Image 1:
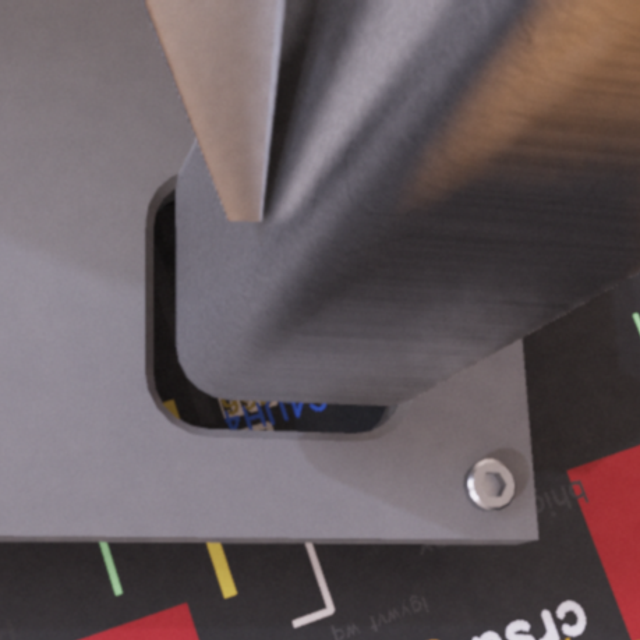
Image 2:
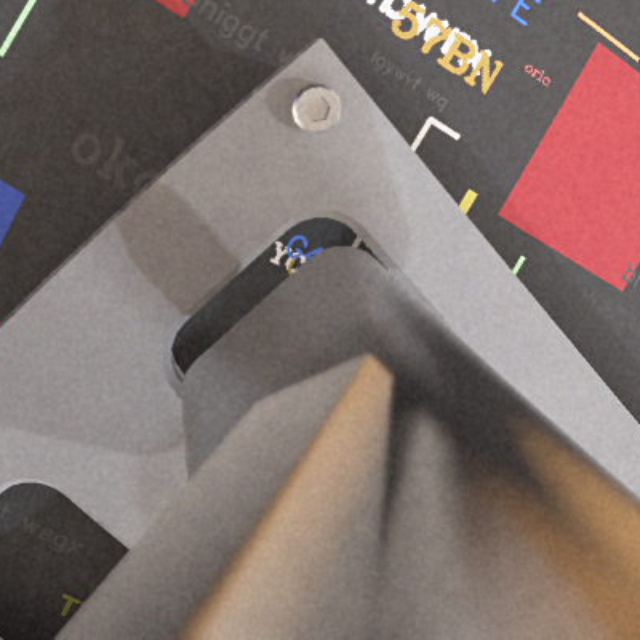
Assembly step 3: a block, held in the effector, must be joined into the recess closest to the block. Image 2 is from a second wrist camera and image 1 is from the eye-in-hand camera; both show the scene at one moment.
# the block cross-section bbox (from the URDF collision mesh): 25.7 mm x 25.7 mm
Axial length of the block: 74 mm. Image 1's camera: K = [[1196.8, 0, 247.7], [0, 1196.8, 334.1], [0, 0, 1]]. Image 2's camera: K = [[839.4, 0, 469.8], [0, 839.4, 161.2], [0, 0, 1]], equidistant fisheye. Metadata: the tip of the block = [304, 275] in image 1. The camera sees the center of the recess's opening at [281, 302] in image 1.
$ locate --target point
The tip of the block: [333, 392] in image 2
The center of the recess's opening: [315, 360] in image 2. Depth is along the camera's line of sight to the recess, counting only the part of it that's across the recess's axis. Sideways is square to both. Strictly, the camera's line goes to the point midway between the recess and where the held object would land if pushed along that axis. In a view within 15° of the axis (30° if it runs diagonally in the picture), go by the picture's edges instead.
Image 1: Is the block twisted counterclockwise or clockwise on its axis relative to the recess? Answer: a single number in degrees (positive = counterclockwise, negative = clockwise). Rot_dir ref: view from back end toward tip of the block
0

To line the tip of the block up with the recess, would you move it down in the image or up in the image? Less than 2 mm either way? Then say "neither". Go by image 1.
neither

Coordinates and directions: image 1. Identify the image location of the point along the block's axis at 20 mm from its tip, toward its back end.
[376, 200]

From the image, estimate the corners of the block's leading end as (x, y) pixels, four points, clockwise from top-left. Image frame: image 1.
[180, 148], [414, 169], [428, 402], [181, 393]

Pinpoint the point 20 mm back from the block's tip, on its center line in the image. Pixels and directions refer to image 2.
[379, 479]

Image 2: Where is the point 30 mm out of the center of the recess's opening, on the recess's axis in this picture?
[378, 479]

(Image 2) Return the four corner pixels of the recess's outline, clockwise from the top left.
[150, 356], [326, 197], [470, 359], [309, 504]

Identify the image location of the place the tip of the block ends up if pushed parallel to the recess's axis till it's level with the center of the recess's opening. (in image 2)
[317, 362]

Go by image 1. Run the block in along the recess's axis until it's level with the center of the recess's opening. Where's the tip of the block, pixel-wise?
[278, 302]
